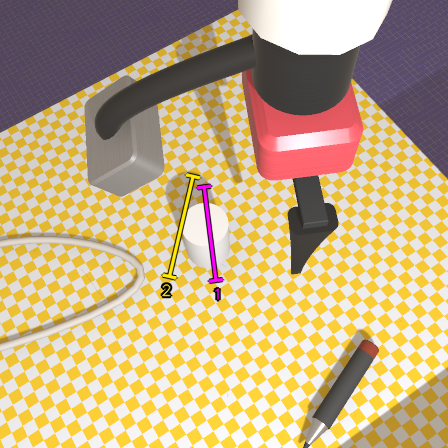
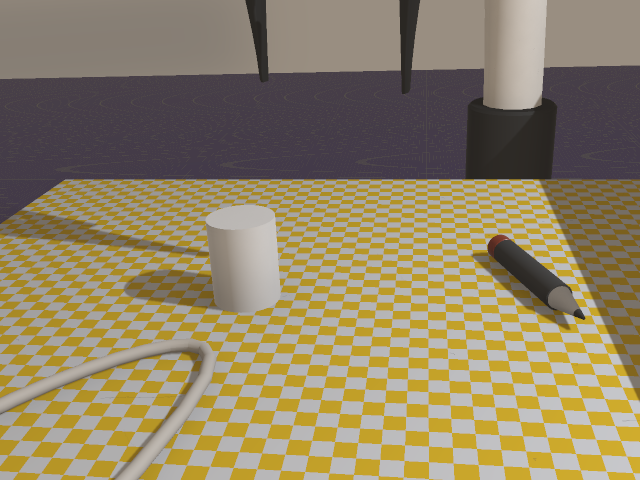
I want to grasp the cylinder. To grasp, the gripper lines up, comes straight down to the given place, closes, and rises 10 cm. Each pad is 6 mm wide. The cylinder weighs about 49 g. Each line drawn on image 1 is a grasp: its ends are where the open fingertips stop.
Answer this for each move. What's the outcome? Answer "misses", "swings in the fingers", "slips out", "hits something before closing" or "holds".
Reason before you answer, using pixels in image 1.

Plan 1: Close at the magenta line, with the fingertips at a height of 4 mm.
Open fingertips: (204, 186) and (215, 280)
Way in: clear.
The fingers overlap it by 44 mm from their tips.
Width at the pads: 37 mm
Once gripped, the pads press on it head-on.
Weight: about 49 g
Center of mass: (206, 236), 3 mm horizontally from the middle of where it's gripped
The pads can hold that.
Answer: holds
